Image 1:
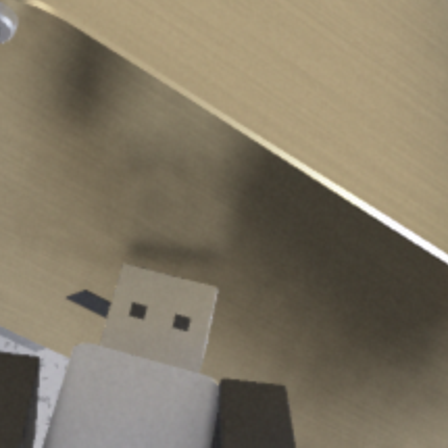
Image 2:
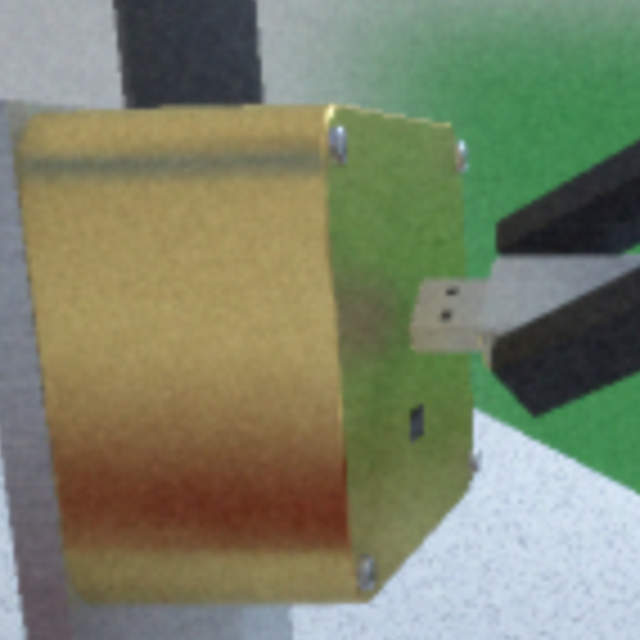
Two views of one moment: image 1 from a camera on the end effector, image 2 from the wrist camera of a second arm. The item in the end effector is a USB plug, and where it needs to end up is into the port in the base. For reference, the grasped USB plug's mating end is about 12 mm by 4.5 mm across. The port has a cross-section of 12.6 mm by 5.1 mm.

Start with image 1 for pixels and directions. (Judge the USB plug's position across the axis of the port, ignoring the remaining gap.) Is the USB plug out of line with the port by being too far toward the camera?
Yes
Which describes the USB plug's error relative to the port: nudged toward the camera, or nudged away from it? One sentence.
It's nudged toward the camera.
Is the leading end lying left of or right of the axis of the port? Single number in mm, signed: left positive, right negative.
-6.9
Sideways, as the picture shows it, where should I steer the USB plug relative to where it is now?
Further left
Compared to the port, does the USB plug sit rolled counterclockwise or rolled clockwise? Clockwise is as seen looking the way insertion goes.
Counterclockwise
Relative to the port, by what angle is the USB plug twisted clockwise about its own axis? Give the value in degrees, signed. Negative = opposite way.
-37
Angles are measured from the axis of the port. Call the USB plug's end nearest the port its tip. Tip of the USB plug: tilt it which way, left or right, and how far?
5° to the left
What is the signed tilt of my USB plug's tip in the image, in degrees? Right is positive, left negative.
5°
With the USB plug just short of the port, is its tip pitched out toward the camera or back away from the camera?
Back away from the camera
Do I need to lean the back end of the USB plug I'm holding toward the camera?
No.
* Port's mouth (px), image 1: x=110, y=311
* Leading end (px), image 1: x=169, y=282
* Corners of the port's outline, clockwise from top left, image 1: x=63, y=297, x=85, y=289, x=156, y=325, x=133, y=332
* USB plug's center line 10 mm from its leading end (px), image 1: x=149, y=359
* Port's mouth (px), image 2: x=417, y=423
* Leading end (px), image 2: x=417, y=314
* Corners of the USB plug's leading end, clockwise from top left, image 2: x=422, y=277, x=428, y=300, x=413, y=351, x=407, y=329
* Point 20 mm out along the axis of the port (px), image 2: x=537, y=421
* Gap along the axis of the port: 1.9 mm
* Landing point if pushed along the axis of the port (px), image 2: x=406, y=314
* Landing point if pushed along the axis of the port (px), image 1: x=171, y=268
